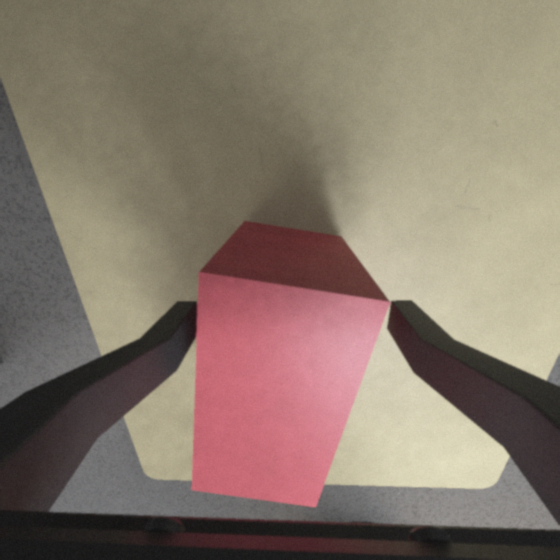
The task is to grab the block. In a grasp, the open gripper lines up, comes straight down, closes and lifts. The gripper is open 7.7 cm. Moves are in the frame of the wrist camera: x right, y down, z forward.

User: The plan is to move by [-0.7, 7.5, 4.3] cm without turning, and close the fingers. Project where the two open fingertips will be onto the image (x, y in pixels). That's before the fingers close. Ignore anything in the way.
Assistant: [209, 434] and [343, 437]

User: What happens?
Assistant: It slips out as the fingers close.

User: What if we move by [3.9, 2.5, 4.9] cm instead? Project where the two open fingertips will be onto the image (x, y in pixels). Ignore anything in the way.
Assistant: [288, 345] and [419, 346]

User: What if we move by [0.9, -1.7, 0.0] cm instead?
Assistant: [222, 274] and [412, 272]
